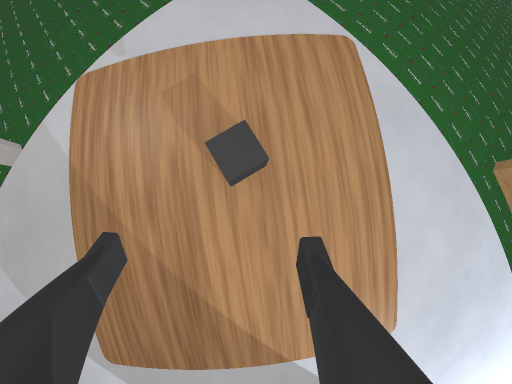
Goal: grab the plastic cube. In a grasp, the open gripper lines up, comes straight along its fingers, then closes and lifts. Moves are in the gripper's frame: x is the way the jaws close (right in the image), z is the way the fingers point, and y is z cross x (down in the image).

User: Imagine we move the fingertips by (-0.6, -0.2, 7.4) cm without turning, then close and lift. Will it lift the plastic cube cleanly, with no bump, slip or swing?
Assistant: No.
